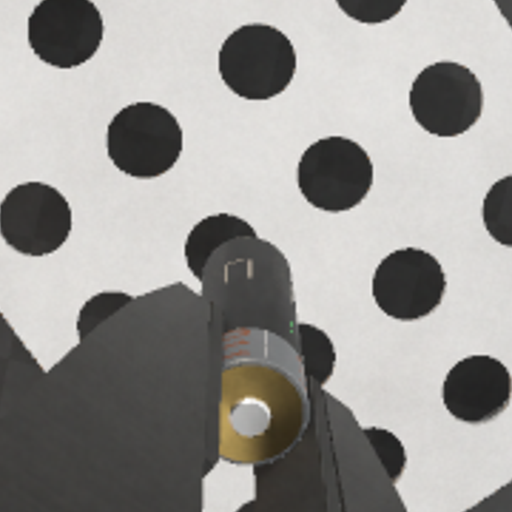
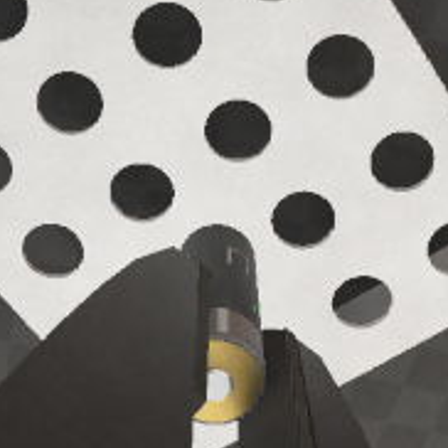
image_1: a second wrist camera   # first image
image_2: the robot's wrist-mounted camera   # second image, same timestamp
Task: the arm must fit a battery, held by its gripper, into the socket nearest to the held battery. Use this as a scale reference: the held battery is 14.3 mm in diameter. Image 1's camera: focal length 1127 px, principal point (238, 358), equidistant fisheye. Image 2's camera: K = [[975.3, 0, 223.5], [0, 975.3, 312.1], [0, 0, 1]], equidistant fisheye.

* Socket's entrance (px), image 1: (222, 251)
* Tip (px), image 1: (247, 278)
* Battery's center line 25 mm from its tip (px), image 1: (248, 336)
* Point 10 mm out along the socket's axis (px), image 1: (223, 259)
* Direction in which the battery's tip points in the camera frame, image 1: [0.00, -0.39, 0.92]
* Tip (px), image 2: (216, 259)
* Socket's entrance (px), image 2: (238, 131)
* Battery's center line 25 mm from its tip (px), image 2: (215, 312)
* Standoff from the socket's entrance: 55.3 mm
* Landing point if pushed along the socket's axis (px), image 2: (222, 147)
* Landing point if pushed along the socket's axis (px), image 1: (240, 231)

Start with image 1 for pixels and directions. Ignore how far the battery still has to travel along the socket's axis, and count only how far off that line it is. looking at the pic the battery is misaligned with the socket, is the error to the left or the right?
to the right

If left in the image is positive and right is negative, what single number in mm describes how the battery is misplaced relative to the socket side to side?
-3.7 mm

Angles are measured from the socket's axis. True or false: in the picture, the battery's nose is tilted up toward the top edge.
True

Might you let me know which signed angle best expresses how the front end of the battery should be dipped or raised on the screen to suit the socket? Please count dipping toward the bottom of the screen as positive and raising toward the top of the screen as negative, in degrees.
+9°

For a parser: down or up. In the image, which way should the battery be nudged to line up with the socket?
down

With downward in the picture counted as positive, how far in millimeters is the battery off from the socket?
-4.2 mm
